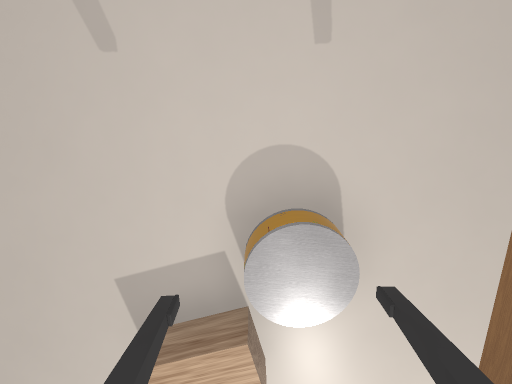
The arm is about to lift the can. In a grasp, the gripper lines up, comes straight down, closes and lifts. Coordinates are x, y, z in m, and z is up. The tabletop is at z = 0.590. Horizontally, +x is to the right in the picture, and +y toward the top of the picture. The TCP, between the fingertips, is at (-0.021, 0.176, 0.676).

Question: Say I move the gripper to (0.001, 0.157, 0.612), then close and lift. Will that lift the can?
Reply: Yes.

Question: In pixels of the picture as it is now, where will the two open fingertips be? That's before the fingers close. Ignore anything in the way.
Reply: (230, 269) and (367, 263)

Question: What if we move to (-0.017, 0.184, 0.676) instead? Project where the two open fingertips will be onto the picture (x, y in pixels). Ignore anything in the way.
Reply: (186, 286) and (385, 278)

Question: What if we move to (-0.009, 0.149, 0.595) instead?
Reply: (220, 267) and (346, 262)
